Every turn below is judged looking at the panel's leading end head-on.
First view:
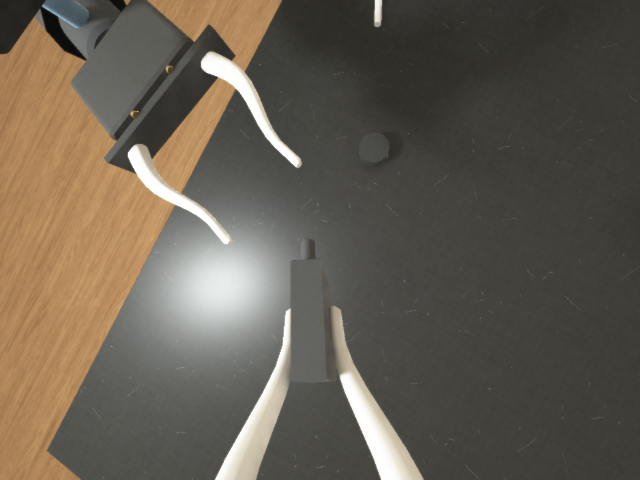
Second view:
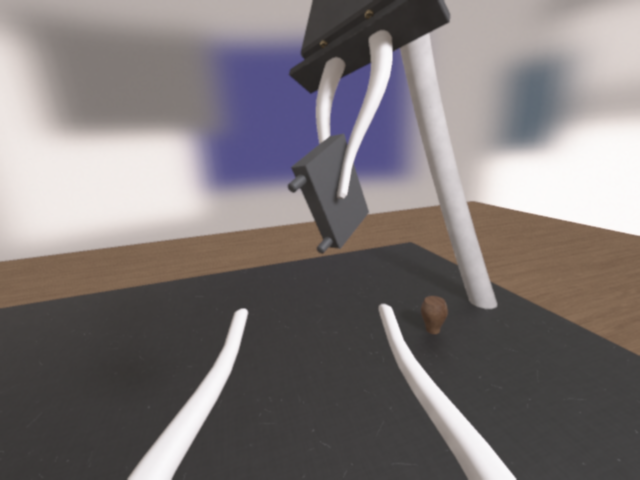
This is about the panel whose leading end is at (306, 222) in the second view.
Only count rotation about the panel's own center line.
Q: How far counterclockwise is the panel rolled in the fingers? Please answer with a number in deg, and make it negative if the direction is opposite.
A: -7
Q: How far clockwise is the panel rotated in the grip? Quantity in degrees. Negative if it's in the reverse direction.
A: +7
